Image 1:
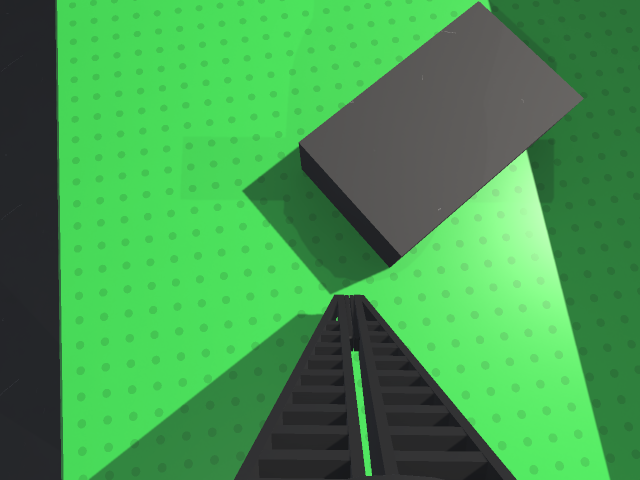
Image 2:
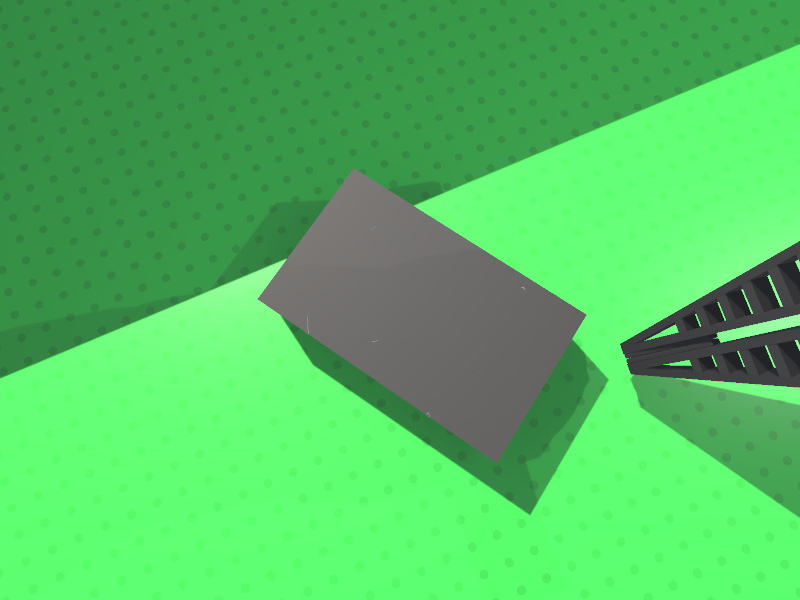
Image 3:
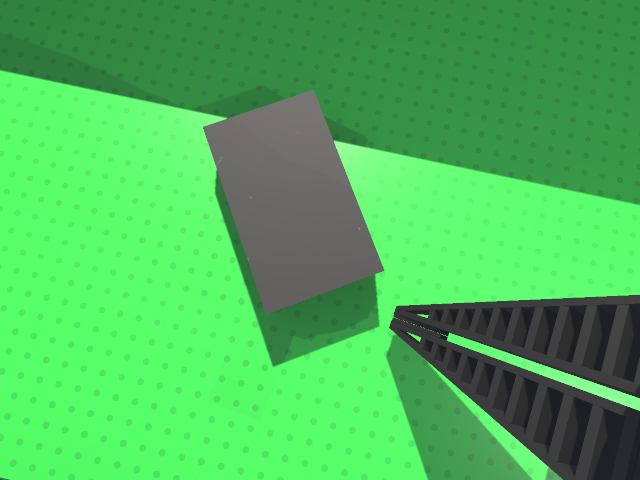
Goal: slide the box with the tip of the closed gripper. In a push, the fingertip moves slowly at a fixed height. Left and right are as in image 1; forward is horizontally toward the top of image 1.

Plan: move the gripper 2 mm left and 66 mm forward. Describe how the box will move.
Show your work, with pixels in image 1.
The push goes from (348, 301) to (342, 132).
In image 1, it goes mostly up.
The center of mass is at (433, 136).
The push's line passes left of the center of mass.
Pushing up, left of the center of mass, turns it clockwise.
Answer: It slides, and turns clockwise by about 25° (seen from above).

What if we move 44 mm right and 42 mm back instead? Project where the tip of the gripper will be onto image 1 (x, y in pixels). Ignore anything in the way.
(480, 426)

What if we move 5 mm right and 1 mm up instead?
(364, 300)

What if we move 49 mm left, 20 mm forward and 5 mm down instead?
(219, 248)

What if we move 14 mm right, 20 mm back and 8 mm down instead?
(386, 357)

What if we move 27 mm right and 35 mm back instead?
(429, 404)
